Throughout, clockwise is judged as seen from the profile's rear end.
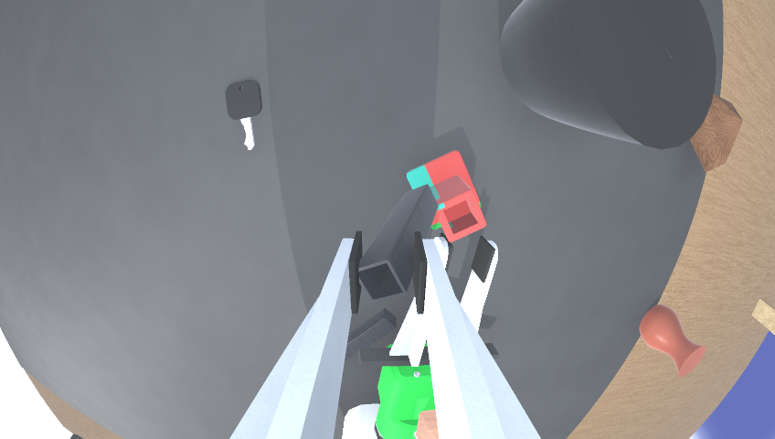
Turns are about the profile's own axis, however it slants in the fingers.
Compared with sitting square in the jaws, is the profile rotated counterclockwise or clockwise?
Counterclockwise
